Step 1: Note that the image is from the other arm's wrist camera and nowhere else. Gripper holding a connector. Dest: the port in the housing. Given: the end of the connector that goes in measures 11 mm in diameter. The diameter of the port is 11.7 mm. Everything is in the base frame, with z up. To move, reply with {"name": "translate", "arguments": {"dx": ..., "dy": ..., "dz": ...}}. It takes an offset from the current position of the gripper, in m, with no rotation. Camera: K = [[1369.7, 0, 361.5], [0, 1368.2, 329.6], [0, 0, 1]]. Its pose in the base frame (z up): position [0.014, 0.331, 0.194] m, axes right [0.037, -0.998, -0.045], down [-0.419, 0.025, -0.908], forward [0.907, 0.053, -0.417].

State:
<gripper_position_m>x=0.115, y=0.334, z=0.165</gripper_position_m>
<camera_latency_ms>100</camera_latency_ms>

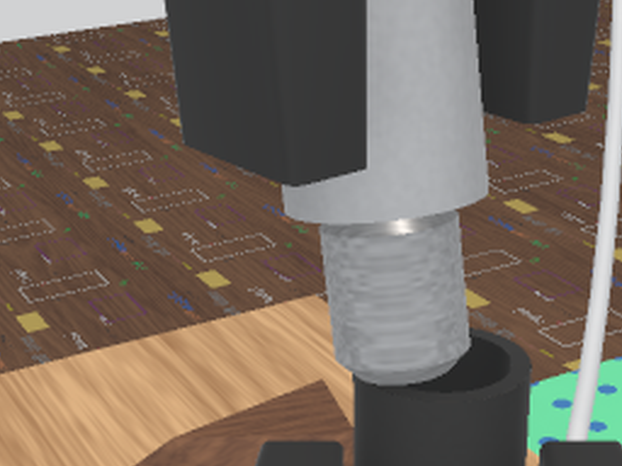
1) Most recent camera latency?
100 ms

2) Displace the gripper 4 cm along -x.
{"name": "translate", "arguments": {"dx": -0.040, "dy": 0.000, "dz": 0.000}}

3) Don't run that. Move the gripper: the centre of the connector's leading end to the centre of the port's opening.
{"name": "translate", "arguments": {"dx": 0.003, "dy": -0.003, "dz": -0.001}}
